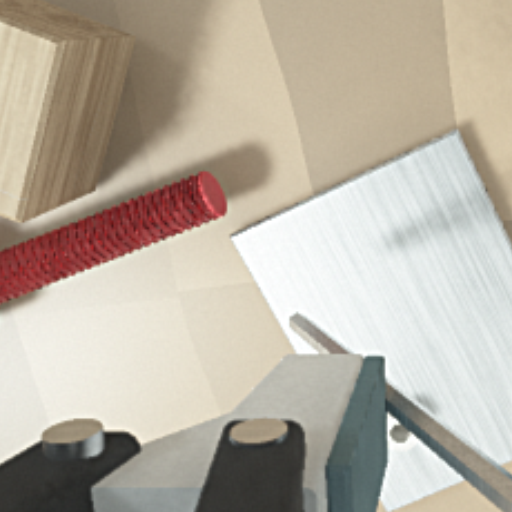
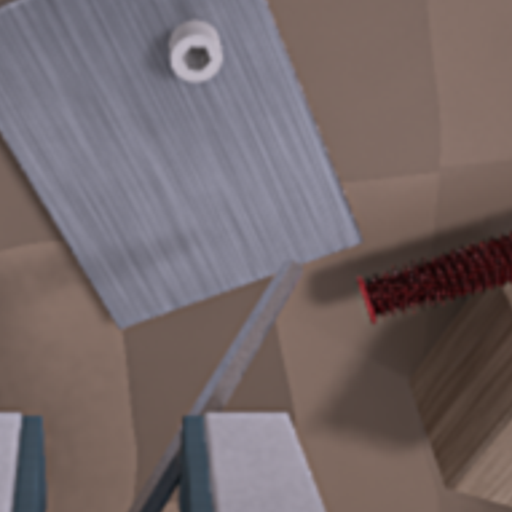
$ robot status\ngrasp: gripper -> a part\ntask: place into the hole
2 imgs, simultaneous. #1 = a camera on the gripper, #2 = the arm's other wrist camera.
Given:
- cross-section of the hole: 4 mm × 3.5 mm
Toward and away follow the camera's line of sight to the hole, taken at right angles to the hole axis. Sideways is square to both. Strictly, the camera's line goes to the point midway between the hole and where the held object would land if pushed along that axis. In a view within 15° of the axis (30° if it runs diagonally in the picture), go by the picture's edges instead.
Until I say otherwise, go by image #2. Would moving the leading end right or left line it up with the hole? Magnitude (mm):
Left, 7 mm
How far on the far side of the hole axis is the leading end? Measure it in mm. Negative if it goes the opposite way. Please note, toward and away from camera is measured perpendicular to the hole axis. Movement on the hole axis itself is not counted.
27
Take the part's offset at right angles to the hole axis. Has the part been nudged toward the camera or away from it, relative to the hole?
Away from it
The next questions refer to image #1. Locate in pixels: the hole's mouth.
[399, 433]
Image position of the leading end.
[297, 321]
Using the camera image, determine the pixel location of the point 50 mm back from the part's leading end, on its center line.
[441, 439]
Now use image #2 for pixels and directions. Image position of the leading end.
[293, 267]
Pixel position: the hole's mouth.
[196, 58]
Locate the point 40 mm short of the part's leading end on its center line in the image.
[162, 483]
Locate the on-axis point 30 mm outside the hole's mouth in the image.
[216, 179]
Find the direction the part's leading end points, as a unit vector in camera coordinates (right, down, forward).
[0.48, -0.53, 0.70]
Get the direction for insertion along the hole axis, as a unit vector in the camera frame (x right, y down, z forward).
[0.00, -0.55, 0.84]
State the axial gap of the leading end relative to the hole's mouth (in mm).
13 mm
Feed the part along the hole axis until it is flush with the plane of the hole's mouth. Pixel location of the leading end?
[280, 215]
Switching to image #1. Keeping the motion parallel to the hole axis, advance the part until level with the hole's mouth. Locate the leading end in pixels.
[313, 295]
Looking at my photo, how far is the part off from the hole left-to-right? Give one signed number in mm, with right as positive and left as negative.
-21 mm
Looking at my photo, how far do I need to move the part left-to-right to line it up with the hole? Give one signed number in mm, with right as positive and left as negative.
+21 mm
